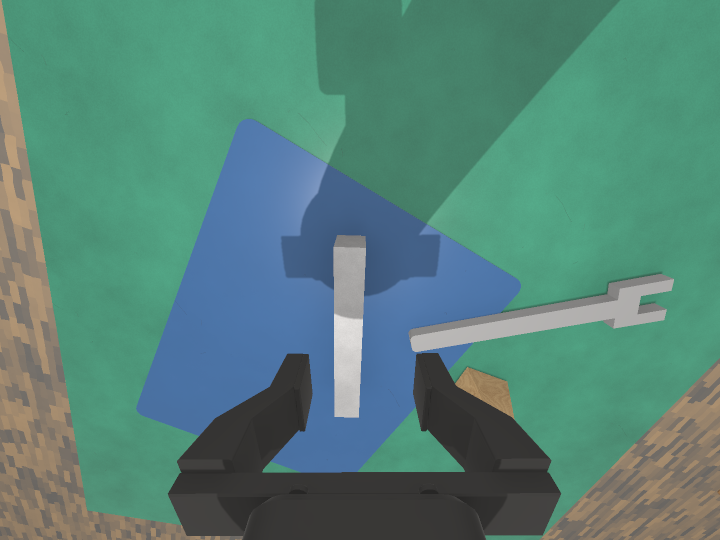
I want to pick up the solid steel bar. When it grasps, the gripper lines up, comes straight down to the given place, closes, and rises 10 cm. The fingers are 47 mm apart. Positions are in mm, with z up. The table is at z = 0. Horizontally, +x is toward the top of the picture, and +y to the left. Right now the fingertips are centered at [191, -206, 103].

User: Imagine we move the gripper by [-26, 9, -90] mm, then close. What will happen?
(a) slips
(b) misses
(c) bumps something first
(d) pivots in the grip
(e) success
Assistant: e
